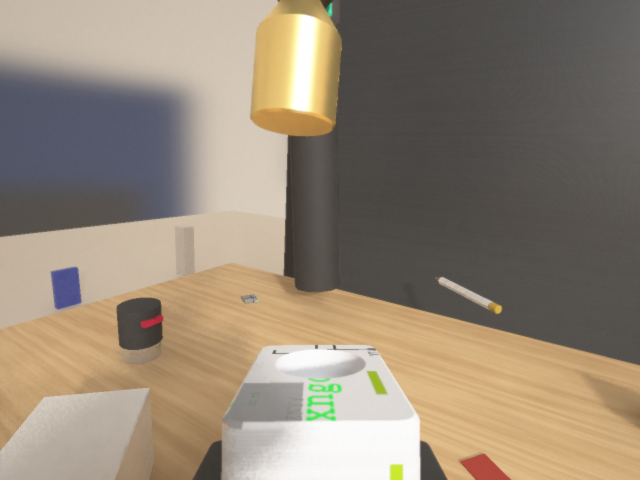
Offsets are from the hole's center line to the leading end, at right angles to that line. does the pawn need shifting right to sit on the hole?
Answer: yes
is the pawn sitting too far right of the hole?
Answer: no
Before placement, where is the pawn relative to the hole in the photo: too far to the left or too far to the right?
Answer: It's too far to the left.
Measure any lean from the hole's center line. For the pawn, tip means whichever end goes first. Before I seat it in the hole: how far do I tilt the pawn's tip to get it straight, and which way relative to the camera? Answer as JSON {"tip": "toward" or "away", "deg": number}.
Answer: {"tip": "toward", "deg": 4}
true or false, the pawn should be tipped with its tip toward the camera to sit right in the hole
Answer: true
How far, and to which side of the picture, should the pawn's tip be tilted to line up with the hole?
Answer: 4° to the right
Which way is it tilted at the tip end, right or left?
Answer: left
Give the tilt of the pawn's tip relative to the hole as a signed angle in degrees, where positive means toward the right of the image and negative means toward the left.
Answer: -4°
